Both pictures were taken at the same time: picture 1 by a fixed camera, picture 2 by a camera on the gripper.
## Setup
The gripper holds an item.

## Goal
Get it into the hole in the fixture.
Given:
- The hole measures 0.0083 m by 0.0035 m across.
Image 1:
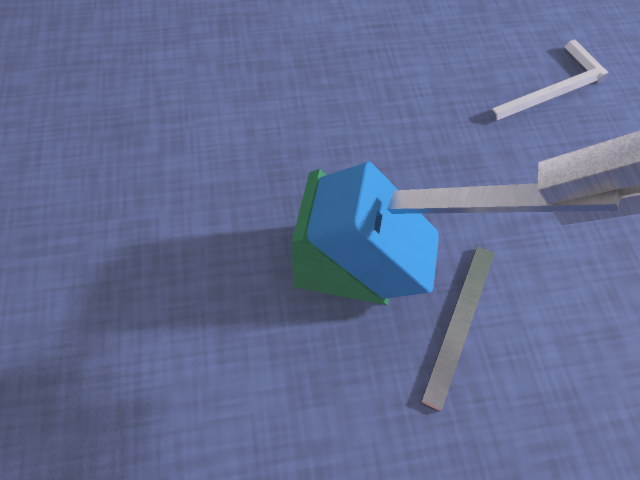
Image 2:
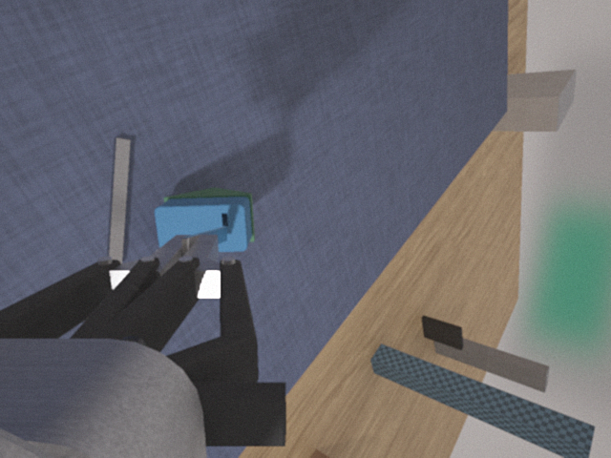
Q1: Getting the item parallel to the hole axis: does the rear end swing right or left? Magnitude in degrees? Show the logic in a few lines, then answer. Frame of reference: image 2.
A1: Leading end at (224, 233)
50 mm back along its center line: (201, 241)
If it were straight, that would be at (204, 265)
The difference has a component of 1.6 px left
At about 2.13 px/mm, that's 1.6 / 2.13 = 0.8 mm
Its rear end leans asin(0.8 / 50) = 1° that way, so its leading end points right
Final answer: Right, 1°
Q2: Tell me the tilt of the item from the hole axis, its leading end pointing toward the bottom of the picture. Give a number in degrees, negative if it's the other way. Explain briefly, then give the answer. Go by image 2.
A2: Leading end at (224, 233)
50 mm back along its center line: (201, 241)
If it were straight, that would be at (204, 265)
The difference has a component of 22.7 px toward the top of the picture
At about 2.01 px/mm, that's 22.7 / 2.01 = 11.3 mm
Its rear end leans asin(11.3 / 50) = 13° that way, so its leading end points toward the bottom of the picture
Final answer: +13
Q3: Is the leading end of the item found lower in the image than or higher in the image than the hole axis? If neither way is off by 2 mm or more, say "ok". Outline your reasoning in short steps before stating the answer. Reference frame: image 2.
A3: Leading end at (224, 233), hole at (224, 219)
Gap along the axis ≈ 4.7 mm
Pushed straight in, it lands at (226, 231)
Its miss has a component of 11.5 px toward the bottom of the picture
Scale that way ≈ 1.6 px/mm
Offset = 11.5 / 1.6 = 7.2 mm
Final answer: Lower
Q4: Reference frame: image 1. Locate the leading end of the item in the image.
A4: (391, 202)
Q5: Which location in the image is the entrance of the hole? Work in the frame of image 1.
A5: (378, 222)
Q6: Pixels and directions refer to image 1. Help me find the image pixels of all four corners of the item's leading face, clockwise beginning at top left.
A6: (393, 192), (396, 195), (389, 211), (387, 208)
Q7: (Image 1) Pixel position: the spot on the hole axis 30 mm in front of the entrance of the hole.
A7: (455, 203)
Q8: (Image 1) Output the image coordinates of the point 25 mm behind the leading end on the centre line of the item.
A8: (452, 200)
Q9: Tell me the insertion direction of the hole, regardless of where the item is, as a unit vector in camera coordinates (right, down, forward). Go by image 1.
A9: [-0.76, 0.18, 0.62]
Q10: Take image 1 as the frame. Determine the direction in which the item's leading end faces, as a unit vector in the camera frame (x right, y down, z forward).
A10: [-0.71, -0.02, 0.71]
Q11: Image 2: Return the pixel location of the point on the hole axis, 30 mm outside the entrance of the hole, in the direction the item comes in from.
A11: (213, 234)
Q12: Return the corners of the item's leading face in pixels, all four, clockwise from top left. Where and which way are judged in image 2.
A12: (223, 227), (226, 227), (226, 239), (223, 239)
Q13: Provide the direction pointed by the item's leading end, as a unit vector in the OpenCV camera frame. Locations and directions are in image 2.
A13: [0.02, -0.06, 1.00]
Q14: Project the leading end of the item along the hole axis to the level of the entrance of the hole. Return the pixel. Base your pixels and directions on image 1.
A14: (380, 205)
